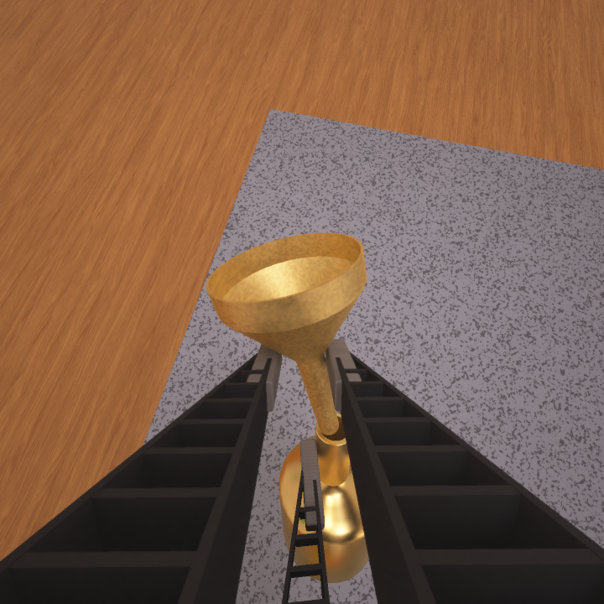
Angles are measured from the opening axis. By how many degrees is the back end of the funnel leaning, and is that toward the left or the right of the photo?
12°, toward the left.
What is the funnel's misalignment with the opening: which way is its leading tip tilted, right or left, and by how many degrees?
Right, 12 degrees
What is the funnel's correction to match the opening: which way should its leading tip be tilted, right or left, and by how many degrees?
Left, 12 degrees
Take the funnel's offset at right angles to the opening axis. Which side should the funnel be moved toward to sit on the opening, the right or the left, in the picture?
right
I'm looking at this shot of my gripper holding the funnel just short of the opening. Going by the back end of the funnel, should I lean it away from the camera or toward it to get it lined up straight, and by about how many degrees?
Away from the camera, 3°
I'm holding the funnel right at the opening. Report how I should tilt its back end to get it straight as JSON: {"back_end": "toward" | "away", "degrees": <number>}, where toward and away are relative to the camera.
{"back_end": "away", "degrees": 3}
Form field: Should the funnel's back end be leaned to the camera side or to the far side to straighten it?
The back end should be leaned 3° to the far side.
